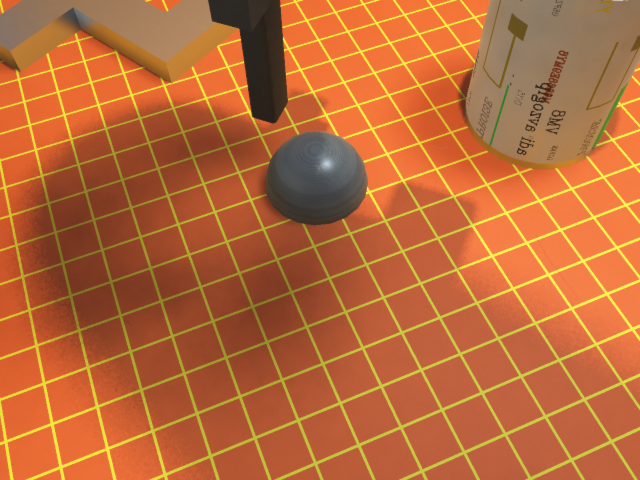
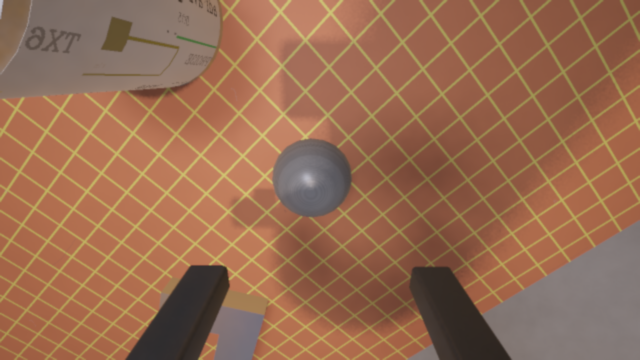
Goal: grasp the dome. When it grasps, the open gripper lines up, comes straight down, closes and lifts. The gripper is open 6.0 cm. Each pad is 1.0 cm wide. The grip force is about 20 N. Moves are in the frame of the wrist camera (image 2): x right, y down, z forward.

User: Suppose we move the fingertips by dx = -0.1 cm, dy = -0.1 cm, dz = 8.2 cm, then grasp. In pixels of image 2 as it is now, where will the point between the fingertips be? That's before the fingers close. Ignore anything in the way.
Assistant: [318, 228]

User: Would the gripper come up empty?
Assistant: Yes

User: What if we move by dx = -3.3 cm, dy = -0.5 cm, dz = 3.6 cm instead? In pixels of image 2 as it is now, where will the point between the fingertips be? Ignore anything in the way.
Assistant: [249, 238]

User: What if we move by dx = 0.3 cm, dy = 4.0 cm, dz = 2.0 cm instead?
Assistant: [327, 356]

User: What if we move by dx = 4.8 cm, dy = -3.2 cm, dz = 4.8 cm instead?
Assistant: [412, 181]

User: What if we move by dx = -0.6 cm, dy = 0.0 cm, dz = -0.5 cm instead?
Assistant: [299, 281]

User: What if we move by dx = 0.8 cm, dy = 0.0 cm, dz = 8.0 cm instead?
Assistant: [332, 230]

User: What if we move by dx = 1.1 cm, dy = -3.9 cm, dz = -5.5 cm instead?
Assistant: [407, 128]

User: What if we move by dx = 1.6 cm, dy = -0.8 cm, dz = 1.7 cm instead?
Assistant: [360, 239]
